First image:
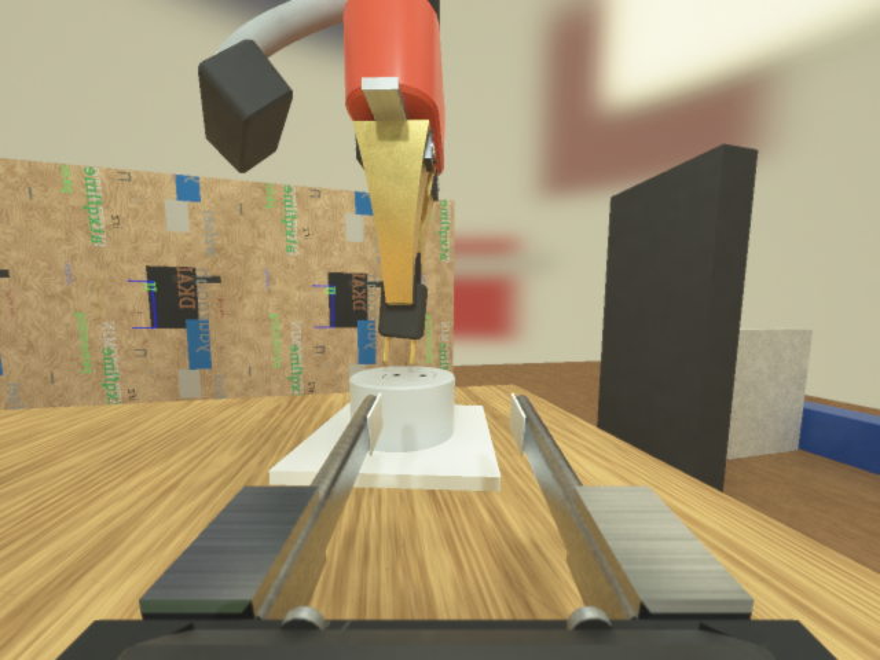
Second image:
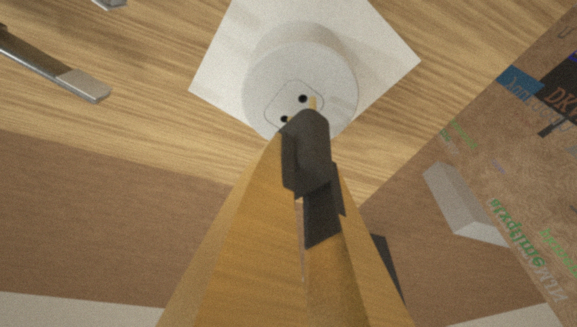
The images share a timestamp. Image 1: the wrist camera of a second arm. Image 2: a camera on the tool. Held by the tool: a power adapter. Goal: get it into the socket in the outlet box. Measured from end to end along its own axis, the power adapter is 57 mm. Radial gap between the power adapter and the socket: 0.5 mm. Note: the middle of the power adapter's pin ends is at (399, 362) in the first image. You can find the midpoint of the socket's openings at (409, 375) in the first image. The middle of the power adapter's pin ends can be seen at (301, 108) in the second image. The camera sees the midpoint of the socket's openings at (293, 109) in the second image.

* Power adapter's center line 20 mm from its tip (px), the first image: (401, 334)

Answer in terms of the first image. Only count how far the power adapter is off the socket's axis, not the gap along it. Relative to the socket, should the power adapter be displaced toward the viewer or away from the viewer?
Toward the viewer

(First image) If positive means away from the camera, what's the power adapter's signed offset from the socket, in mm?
+1.4 mm
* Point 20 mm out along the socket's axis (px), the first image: (409, 347)
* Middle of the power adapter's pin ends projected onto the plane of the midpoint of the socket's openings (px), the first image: (399, 375)
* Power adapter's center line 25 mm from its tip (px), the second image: (300, 137)
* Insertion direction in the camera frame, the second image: [0.01, -0.71, 0.71]
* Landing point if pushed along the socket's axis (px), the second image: (301, 100)

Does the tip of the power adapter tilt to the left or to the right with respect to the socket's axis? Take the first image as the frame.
Left

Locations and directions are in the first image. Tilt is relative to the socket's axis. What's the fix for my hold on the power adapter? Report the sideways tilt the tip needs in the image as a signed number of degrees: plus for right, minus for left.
5°
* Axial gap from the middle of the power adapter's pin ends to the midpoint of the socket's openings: 9.2 mm

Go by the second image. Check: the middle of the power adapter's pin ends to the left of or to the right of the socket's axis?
Right

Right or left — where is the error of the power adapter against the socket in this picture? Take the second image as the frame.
Right
